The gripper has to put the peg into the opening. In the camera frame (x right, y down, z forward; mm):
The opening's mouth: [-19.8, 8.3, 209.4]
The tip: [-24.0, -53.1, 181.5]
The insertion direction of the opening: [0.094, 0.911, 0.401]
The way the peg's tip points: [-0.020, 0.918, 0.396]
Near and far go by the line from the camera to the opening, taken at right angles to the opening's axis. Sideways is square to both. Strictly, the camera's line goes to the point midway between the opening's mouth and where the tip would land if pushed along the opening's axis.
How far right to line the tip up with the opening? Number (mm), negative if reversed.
-2.0
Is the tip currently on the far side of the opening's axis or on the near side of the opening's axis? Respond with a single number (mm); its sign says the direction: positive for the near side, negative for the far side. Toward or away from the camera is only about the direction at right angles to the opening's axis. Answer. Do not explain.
1.1
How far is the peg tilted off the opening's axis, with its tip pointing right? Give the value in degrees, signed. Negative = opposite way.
-7
